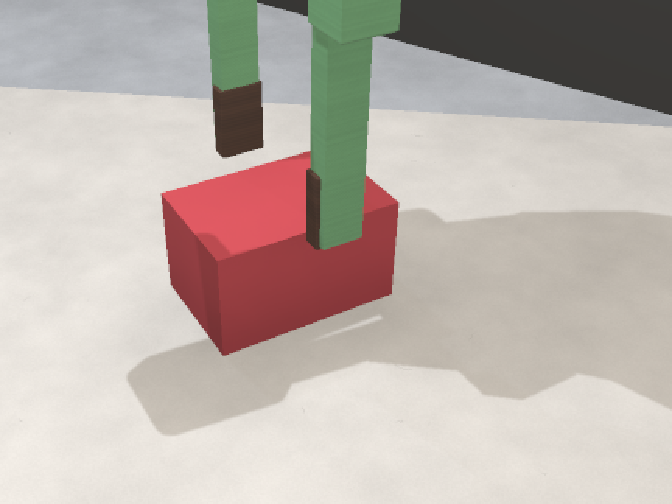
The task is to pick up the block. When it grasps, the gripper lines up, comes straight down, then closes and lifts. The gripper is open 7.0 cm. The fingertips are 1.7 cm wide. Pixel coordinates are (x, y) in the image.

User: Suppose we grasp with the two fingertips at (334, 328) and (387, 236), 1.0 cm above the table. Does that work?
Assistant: No
